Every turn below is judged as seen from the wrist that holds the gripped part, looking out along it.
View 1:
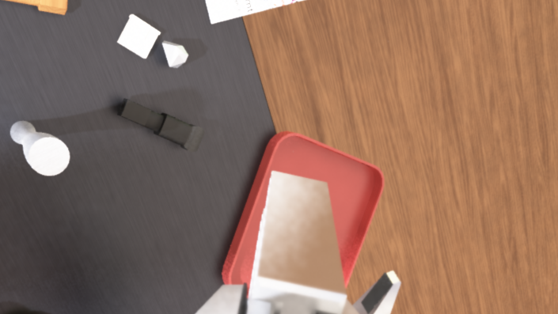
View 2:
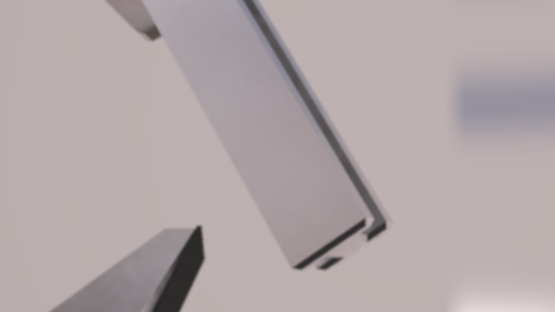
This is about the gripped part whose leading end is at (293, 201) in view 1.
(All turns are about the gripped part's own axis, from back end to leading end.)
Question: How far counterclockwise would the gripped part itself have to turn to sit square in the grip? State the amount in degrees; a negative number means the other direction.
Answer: 12
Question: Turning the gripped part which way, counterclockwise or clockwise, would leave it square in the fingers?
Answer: Counterclockwise
